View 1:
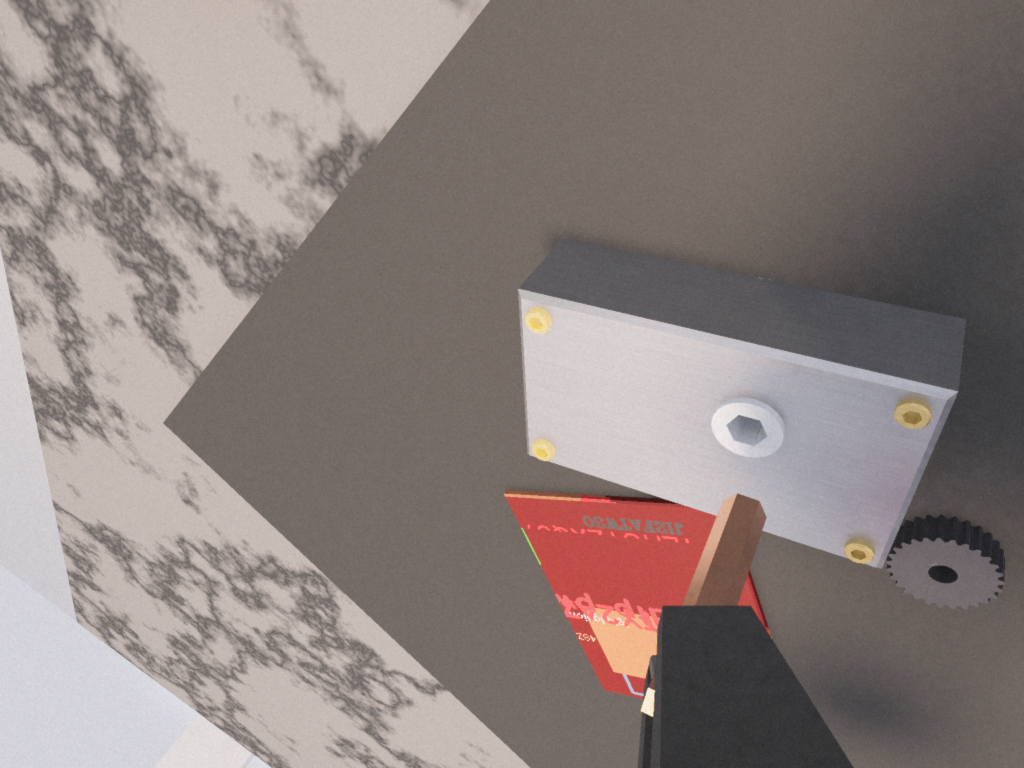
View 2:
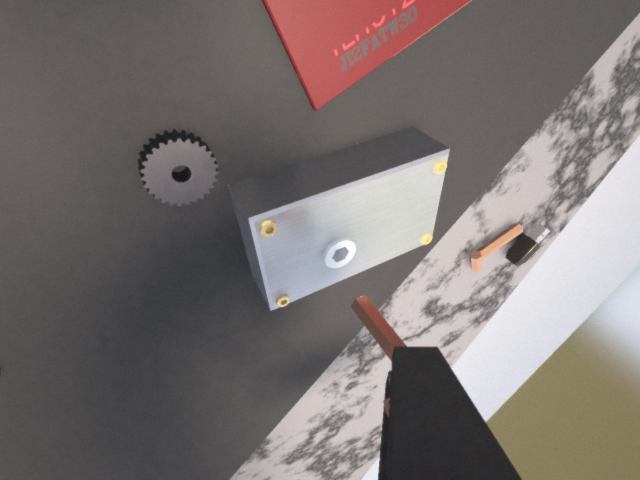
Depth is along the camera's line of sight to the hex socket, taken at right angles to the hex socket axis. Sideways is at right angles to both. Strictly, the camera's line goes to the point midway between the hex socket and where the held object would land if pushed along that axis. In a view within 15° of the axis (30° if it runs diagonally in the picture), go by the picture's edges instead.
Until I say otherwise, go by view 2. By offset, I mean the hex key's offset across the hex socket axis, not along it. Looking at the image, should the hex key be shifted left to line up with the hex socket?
No
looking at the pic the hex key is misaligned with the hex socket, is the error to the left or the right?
to the left
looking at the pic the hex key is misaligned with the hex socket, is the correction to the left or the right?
to the right
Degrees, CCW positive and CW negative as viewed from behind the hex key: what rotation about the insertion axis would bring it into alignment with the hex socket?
3.4°
